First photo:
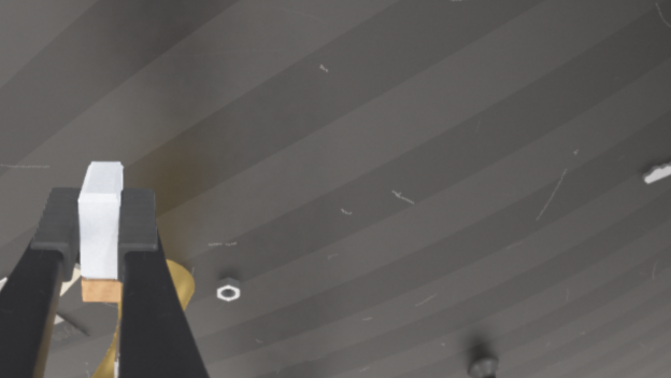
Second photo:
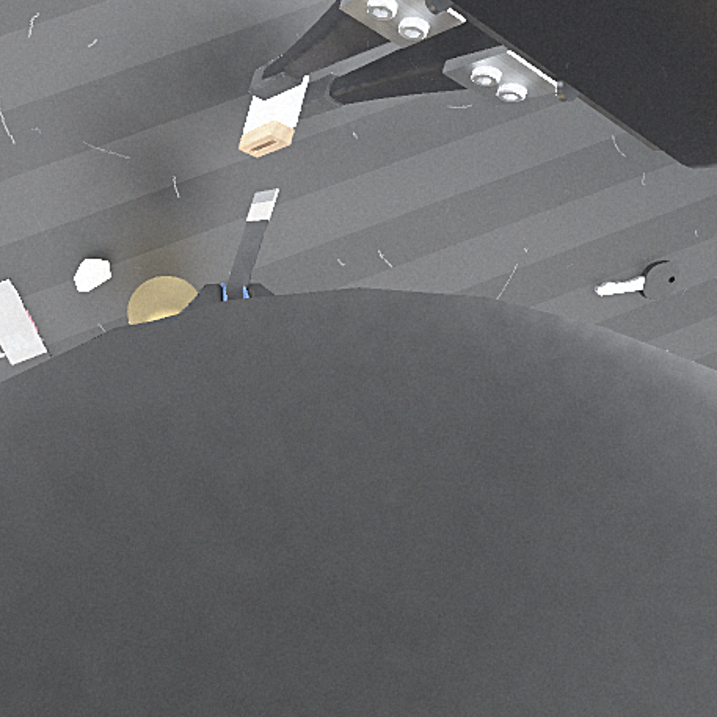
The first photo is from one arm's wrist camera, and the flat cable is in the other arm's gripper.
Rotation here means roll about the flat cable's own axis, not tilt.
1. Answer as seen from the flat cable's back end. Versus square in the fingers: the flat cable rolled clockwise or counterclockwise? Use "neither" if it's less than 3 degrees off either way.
clockwise
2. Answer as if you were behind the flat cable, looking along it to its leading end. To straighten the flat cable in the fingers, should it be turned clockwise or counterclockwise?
counterclockwise
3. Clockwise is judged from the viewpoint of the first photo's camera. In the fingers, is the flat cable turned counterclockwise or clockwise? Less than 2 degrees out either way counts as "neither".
counterclockwise
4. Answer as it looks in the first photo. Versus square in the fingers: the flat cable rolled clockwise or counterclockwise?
counterclockwise
